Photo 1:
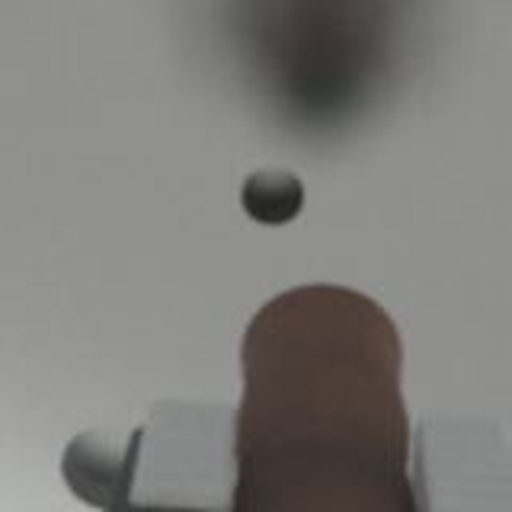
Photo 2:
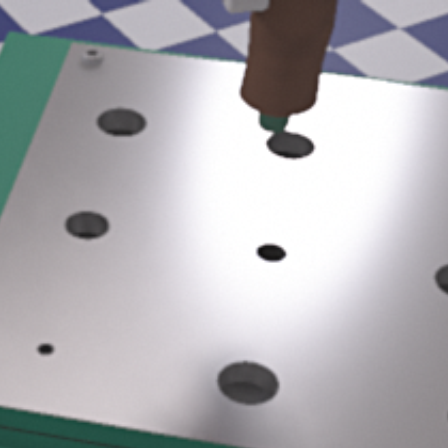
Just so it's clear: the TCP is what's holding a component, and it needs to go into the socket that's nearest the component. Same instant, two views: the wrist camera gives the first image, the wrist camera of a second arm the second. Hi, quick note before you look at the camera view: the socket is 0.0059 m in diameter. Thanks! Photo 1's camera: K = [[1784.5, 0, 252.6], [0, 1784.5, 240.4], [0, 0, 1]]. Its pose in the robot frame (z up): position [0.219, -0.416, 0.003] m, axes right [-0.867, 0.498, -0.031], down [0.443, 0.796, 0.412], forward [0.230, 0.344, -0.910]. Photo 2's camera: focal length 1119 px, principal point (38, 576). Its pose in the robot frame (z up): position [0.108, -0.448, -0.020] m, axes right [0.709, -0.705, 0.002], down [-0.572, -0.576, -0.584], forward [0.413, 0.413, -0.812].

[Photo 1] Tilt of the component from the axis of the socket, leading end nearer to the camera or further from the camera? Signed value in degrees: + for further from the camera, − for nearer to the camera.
0

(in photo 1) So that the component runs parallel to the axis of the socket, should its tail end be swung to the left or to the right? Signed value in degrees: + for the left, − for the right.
0
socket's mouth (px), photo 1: (272, 196)
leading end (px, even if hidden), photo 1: (321, 325)
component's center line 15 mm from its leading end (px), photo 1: (322, 421)
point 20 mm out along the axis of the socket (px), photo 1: (267, 291)
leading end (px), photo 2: (272, 125)
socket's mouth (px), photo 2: (271, 252)
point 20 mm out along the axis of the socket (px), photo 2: (292, 152)
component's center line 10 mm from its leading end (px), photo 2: (283, 65)
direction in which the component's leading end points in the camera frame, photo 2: [0.00, 0.58, 0.81]
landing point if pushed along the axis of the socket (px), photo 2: (247, 255)
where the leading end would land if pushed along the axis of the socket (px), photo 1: (320, 199)
